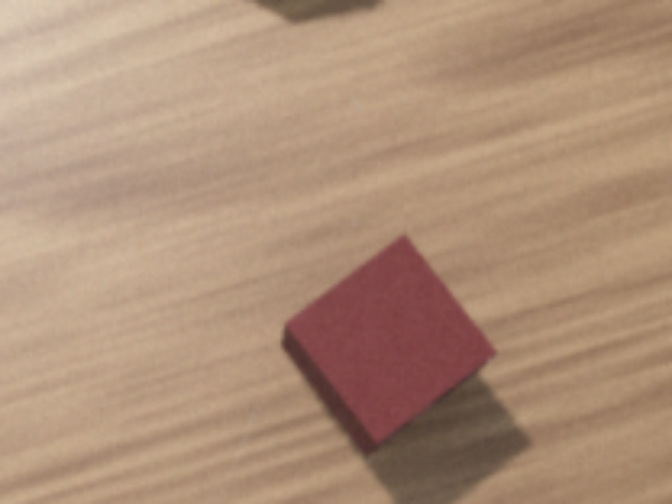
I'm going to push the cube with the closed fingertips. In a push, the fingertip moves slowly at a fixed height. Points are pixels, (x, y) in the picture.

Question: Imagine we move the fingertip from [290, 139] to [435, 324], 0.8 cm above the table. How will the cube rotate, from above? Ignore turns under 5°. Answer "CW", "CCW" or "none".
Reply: CW
